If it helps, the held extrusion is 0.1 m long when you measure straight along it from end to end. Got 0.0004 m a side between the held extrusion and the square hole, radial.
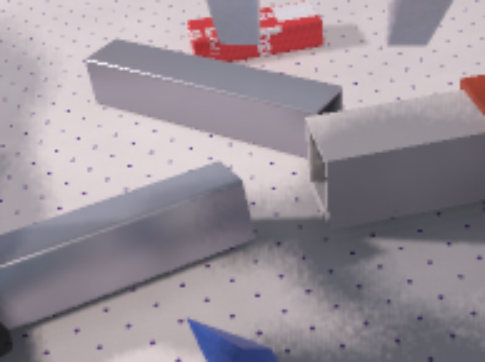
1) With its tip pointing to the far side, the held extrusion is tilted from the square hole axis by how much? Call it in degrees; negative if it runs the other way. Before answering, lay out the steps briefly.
If it were straight, the held extrusion would be seen about 86° from end-on
It's seen about 75° from end-on
Its back end leans 86 - 75 = 11° to the near side, so its tip points to the far side
Answer: 11

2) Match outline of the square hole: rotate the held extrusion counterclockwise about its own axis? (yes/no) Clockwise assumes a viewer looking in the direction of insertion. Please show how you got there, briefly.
Across its tip, its midline runs from (230, 169) to (243, 228)
Matched to the square hole, that would run from (232, 172) to (240, 225)
So it's rolled about 13° counterclockwise
Answer: No

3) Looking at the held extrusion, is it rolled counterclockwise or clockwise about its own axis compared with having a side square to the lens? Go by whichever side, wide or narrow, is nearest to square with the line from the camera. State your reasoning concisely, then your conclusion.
Across its tip, its midline runs from (230, 169) to (243, 228)
Square to the camera, that would run from (225, 167) to (248, 230)
So it's rolled about 26° clockwise
Answer: Clockwise

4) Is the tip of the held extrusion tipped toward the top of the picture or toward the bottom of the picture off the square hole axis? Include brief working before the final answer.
Tip at (236, 199)
50 mm back along its center line: (75, 257)
If it were straight, that would be at (69, 230)
The difference has a component of 26.3 px toward the bottom of the picture
At about 3.48 px/mm, that's 26.3 / 3.48 = 7.6 mm
Its back end leans asin(7.6 / 50) = 9° that way, so its tip points toward the top of the picture
Answer: Up
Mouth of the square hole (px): (317, 173)
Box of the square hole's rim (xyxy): [307, 126, 326, 220]
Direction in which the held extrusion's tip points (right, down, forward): [0.90, -0.35, 0.27]
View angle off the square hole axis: 80°

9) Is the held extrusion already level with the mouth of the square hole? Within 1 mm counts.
No
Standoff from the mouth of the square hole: 25.5 mm
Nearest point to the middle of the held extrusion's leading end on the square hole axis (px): (234, 188)
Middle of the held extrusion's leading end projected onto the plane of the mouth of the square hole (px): (319, 184)
